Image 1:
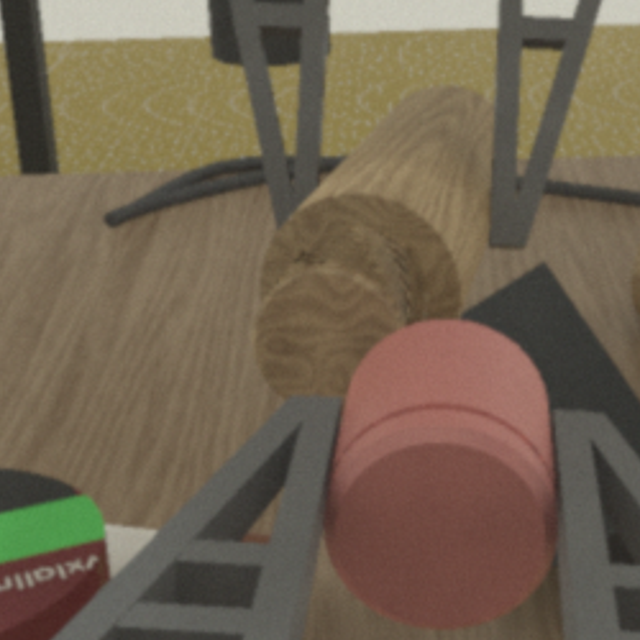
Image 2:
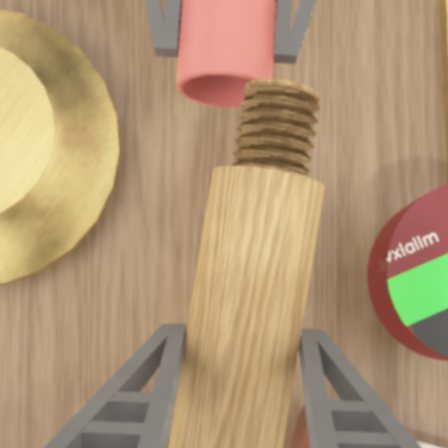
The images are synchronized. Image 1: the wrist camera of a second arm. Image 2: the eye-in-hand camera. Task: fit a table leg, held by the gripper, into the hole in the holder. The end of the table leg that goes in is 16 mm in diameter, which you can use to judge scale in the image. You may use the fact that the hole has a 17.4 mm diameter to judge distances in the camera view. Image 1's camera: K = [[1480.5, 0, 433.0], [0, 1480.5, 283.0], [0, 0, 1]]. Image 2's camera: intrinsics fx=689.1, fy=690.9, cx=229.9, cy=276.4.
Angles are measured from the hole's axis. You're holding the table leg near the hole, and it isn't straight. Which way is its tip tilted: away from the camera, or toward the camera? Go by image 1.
toward
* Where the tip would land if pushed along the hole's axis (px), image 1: (326, 350)
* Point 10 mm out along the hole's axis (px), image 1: (449, 368)
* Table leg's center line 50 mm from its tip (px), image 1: (402, 224)
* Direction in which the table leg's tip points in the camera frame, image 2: [0.16, -0.99, 0.01]
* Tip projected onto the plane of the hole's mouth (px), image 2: (283, 84)

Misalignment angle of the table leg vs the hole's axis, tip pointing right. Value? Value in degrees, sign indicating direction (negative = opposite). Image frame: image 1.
-6

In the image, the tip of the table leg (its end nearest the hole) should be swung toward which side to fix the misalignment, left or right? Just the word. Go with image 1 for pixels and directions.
right
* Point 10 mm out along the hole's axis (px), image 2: (220, 138)
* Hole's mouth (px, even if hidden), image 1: (447, 410)
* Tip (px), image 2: (283, 90)
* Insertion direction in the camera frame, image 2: [0.06, -0.99, 0.10]
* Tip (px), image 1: (327, 344)
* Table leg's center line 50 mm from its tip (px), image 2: (242, 338)
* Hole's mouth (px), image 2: (223, 91)

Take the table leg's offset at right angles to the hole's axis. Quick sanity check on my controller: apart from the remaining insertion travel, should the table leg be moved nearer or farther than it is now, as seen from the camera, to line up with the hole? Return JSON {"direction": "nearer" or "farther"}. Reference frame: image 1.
{"direction": "farther"}

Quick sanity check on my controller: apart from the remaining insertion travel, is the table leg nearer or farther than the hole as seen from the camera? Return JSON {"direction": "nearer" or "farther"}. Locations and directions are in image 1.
{"direction": "nearer"}
